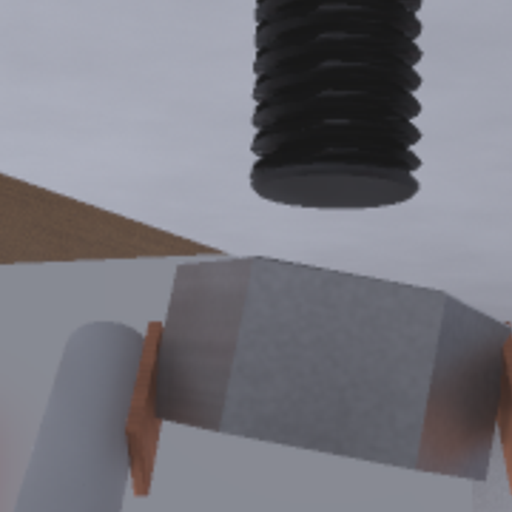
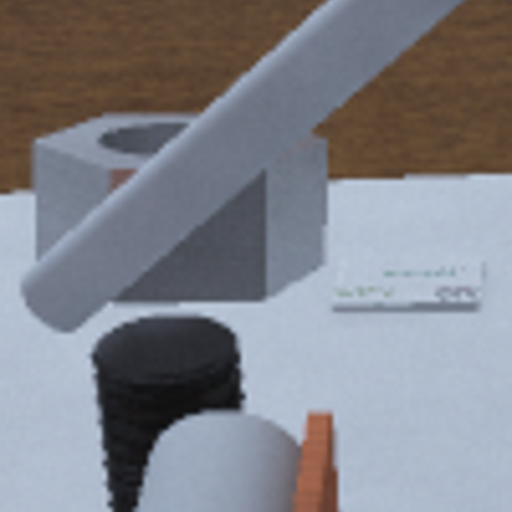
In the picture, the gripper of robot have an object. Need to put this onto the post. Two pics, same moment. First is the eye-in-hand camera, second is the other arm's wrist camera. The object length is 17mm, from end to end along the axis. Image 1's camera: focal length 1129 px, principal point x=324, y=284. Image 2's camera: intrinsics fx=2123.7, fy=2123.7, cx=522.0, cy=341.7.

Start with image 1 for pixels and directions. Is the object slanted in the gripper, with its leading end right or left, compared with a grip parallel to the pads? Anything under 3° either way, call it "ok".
Right
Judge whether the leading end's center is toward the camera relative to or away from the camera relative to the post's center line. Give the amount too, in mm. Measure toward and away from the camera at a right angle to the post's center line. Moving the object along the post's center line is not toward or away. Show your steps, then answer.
Image 1: leading end at x=344, y=293, post at x=334, y=193
Image 2: leading end at x=183, y=268, post at x=165, y=343
Let g be the gap along the axis, d the offset away from image 1's camera, and s the offset to the right in image 1
s ≈ 1.3 mm
In image 1 it looks 10.8 mm out along the axis: 0.98 g + 0.21 d = 10.8
In image 2 it looks 3.3 mm across the axis (right is positive): -0.88 d - 0.48 s = 3.3
Solving: g = 12.0 mm, d = -4.5 mm
Final answer: Toward, 4.5 mm
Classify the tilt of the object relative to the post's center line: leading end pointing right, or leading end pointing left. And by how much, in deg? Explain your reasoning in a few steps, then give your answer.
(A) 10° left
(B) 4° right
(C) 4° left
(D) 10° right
Leading end at x=344, y=293
10 mm back along its center line: x=327, y=384
If it were straight, that would be at x=343, y=385
The difference has a component of 15.8 px left
At about 9.3 px/mm, that's 15.8 / 9.3 = 1.7 mm
Its rear end leans asin(1.7 / 10) = 10° that way, so its leading end points right
Final answer: D
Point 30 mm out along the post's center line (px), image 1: x=330, y=459
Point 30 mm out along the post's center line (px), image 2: x=143, y=132
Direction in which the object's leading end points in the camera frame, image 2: [-0.03, 0.95, 0.30]
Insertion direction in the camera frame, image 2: [0.02, 0.89, 0.45]
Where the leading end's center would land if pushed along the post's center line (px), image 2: x=191, y=351
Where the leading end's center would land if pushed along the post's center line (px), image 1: x=346, y=184
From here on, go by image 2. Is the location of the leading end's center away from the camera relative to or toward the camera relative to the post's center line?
Toward
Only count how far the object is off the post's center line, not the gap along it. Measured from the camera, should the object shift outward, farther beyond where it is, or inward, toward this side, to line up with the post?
Outward
